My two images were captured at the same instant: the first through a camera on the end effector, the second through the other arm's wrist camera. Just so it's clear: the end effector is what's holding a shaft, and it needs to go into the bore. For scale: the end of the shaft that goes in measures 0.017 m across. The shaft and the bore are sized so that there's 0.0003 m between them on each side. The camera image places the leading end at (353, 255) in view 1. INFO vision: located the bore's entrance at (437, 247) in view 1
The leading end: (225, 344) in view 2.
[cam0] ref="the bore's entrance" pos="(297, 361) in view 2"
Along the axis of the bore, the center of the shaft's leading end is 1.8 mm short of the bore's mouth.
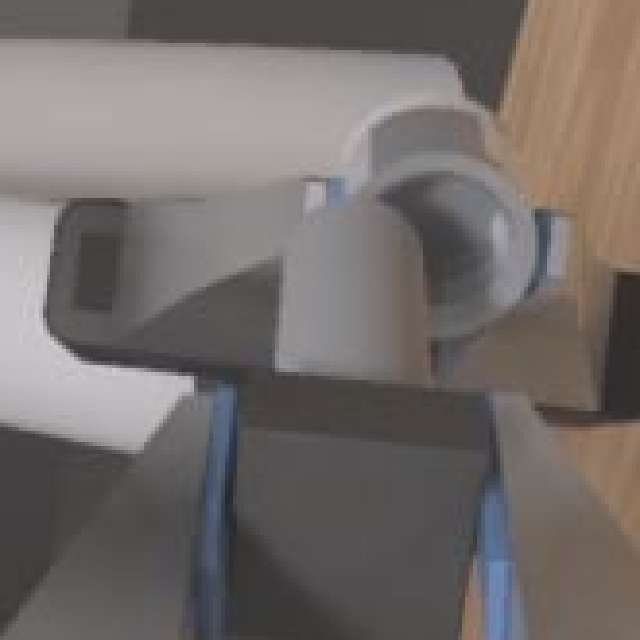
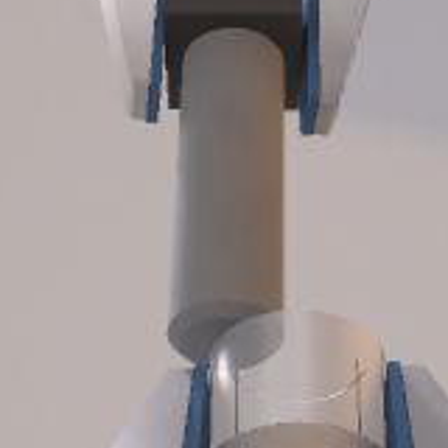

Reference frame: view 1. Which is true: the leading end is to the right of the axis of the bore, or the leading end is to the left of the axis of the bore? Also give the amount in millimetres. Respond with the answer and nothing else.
Left, 10.5 mm

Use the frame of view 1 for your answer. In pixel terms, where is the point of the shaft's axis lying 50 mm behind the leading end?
(352, 445)

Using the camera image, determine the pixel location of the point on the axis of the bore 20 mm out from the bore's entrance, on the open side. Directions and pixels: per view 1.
(443, 313)

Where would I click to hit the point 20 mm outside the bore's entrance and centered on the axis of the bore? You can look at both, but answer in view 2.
(296, 253)

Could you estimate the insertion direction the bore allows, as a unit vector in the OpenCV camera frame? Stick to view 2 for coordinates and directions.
[0.00, 0.84, -0.55]

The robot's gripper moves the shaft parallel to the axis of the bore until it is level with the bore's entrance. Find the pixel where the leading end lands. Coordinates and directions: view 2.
(225, 355)

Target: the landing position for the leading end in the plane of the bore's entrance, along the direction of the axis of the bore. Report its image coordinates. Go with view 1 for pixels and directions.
(353, 249)

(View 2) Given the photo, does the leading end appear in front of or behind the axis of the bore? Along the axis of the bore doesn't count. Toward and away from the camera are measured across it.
In front
